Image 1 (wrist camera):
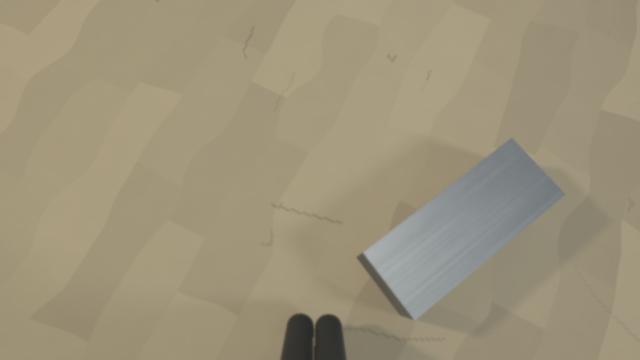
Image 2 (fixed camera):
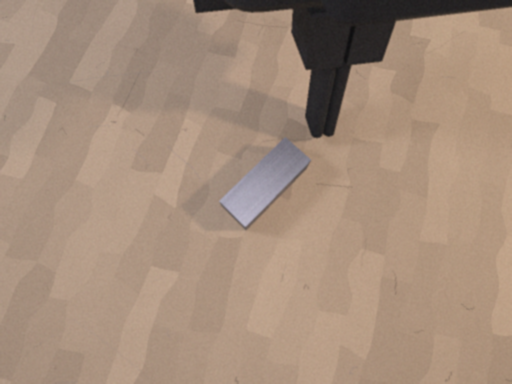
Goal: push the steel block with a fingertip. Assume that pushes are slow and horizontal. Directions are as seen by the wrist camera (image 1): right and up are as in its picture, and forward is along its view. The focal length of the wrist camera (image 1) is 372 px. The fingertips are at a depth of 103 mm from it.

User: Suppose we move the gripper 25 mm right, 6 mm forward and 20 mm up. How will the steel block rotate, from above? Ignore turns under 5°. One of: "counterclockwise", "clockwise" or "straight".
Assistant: straight
